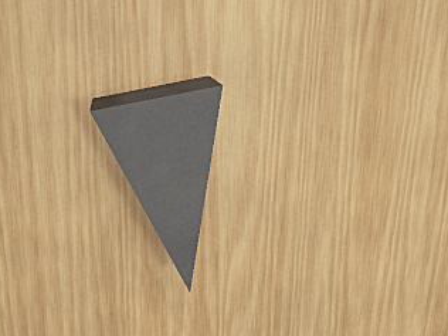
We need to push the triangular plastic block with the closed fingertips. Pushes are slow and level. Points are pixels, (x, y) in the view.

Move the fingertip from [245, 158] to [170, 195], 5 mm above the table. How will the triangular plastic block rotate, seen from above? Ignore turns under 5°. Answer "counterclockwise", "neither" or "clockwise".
clockwise

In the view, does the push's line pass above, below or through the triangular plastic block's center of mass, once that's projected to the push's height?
Below it

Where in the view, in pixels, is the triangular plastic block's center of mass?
[164, 157]

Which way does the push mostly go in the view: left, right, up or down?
left
